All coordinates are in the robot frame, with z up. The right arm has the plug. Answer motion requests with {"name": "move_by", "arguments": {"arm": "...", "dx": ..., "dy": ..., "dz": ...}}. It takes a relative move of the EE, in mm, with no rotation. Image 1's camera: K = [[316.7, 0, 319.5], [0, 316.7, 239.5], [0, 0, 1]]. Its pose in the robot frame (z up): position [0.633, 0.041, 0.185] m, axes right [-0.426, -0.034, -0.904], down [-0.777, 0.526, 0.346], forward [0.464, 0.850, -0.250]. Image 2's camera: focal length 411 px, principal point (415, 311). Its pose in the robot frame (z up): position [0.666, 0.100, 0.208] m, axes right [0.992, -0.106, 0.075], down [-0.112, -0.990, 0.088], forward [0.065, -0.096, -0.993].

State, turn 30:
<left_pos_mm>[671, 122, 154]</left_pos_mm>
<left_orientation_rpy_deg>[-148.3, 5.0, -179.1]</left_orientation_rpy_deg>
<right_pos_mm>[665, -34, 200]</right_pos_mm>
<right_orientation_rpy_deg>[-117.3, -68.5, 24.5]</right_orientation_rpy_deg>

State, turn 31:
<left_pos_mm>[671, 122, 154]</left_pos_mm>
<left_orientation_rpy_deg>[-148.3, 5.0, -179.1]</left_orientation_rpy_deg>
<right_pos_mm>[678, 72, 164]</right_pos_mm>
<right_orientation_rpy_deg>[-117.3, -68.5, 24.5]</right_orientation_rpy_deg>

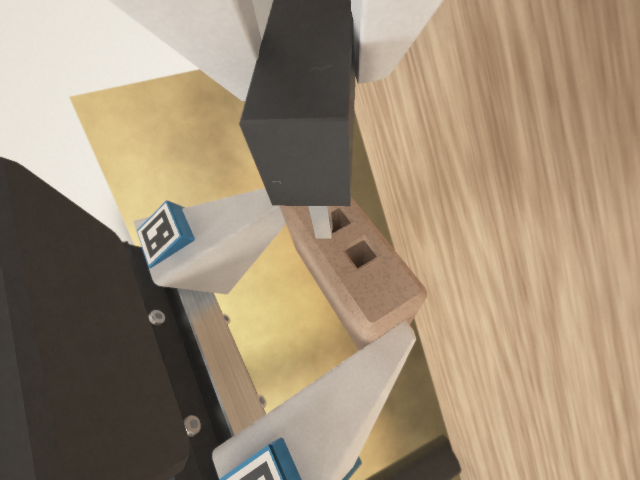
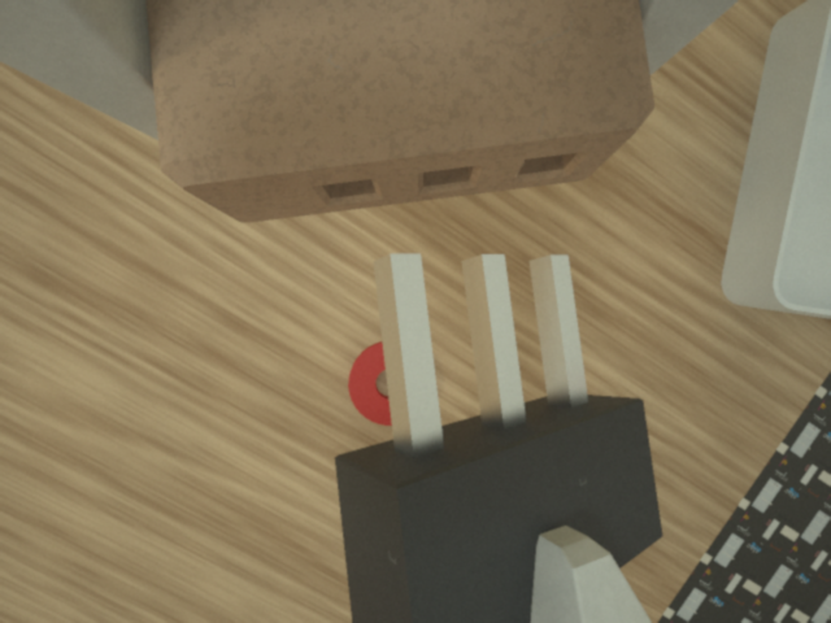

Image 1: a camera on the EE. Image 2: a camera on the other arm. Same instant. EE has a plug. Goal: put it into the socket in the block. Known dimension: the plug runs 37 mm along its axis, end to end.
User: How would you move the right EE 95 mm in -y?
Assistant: {"name": "move_by", "arguments": {"arm": "right", "dx": 0, "dy": -95, "dz": 0}}
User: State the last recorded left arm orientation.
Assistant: [-148.3, 5.0, -179.1]
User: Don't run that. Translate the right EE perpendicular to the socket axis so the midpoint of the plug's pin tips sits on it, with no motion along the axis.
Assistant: {"name": "move_by", "arguments": {"arm": "right", "dx": -3, "dy": 0, "dz": 0}}
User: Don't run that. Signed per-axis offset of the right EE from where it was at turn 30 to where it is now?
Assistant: [13, 106, -36]
